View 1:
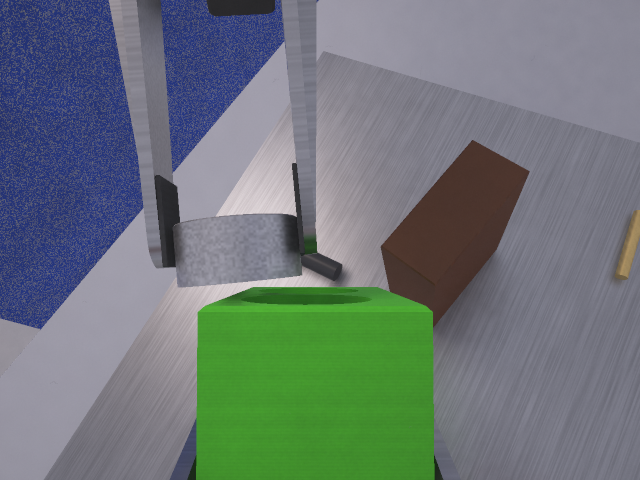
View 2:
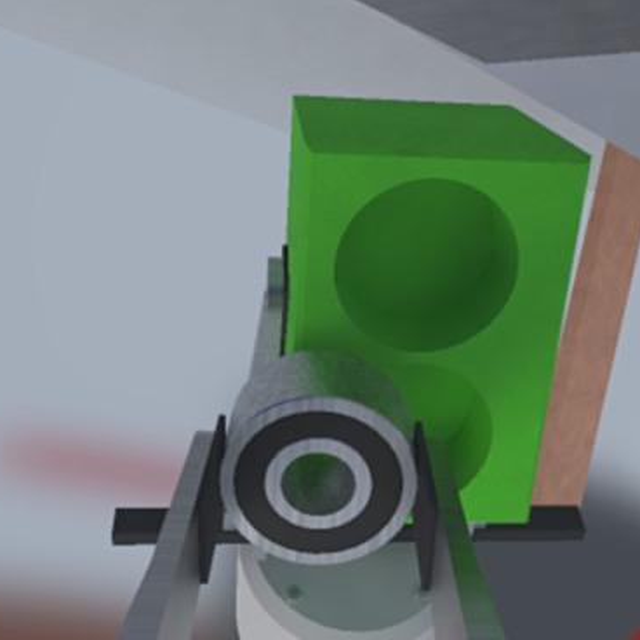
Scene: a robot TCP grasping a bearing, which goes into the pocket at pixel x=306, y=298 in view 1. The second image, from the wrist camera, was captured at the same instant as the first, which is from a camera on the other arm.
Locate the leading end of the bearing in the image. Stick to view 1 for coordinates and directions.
(241, 281)

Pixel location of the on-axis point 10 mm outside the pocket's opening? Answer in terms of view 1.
(306, 257)

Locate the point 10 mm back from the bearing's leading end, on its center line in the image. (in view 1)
(237, 241)

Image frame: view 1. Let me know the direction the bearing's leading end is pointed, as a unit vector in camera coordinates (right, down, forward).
[0.09, 0.99, -0.04]

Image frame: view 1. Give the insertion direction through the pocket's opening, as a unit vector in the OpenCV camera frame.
[0.00, 1.00, -0.03]

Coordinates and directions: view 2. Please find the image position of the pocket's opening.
(408, 440)

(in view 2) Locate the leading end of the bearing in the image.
(320, 430)

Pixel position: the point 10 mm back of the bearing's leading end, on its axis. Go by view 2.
(318, 465)

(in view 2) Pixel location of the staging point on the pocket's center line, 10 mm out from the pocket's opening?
(418, 474)

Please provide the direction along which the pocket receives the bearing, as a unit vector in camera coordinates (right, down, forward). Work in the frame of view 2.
[-0.09, -0.34, 0.94]

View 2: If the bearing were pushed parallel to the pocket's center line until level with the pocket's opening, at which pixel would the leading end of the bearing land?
(318, 417)

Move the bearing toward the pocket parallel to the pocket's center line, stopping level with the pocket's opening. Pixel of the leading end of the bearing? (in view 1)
(241, 297)

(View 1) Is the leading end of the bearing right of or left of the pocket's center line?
left

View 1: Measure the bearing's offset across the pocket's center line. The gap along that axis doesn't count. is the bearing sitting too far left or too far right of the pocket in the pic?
too far left

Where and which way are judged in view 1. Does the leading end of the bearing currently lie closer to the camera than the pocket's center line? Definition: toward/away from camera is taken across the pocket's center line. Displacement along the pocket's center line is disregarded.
no

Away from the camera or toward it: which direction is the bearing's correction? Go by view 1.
Toward the camera.

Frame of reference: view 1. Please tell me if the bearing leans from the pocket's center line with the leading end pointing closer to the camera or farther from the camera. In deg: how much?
1 degree closer

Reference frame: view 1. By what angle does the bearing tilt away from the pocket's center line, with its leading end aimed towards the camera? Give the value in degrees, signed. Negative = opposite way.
1
